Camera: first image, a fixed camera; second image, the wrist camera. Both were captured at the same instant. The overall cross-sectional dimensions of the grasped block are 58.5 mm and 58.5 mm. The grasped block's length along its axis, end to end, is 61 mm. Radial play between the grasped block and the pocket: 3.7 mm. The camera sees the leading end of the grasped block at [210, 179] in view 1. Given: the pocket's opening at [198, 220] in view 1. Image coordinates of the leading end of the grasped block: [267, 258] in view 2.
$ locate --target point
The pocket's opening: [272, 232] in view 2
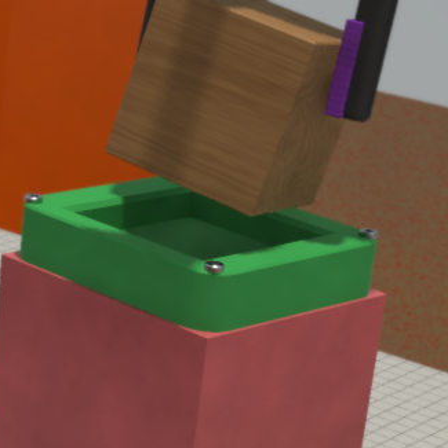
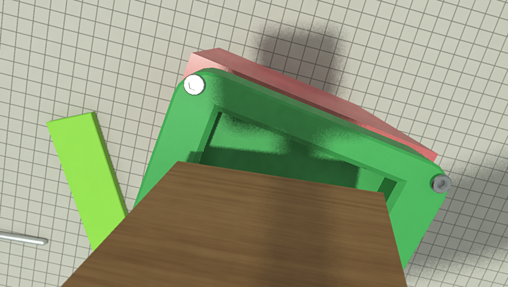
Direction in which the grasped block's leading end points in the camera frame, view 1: [-0.30, 0.89, 0.34]
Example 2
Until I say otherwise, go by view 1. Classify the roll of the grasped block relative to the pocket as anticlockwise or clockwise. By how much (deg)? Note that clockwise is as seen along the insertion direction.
Anticlockwise, 17°
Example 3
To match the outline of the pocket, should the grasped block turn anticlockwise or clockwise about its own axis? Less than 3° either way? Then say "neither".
Clockwise
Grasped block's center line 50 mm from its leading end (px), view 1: [259, 44]
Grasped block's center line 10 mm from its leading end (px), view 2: [261, 280]
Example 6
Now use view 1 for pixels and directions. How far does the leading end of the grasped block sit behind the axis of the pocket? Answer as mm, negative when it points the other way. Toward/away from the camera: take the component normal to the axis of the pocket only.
0
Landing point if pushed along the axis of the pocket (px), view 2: [265, 233]
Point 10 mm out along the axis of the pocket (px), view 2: [274, 247]
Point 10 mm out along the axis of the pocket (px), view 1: [201, 193]
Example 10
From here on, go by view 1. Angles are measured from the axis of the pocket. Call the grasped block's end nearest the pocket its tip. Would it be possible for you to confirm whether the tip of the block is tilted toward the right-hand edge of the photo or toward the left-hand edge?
It is tilted toward the left-hand edge.
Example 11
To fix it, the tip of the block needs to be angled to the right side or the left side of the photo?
It needs to be angled to the right side.
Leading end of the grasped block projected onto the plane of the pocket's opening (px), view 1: [205, 221]
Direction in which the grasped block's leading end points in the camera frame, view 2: [0.19, -0.36, 0.91]
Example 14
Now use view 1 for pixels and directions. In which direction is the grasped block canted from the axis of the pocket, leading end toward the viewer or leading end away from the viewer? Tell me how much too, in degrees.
Toward, 2°
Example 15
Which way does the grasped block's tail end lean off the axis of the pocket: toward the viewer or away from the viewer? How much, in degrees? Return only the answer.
Away, 2°
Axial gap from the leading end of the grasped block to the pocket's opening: 16 mm
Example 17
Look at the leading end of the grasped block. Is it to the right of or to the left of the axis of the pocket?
Right
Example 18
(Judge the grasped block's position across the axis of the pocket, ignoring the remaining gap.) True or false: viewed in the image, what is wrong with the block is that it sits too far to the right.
True
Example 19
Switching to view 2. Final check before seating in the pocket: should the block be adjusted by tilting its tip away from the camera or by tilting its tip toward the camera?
It should be adjusted by tilting its tip 5° away from the camera.
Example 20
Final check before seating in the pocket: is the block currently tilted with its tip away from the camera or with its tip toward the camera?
It is tilted with its tip 5° toward the camera.
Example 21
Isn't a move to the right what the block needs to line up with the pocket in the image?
Yes
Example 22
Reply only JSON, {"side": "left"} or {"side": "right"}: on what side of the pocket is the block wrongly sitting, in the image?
{"side": "left"}
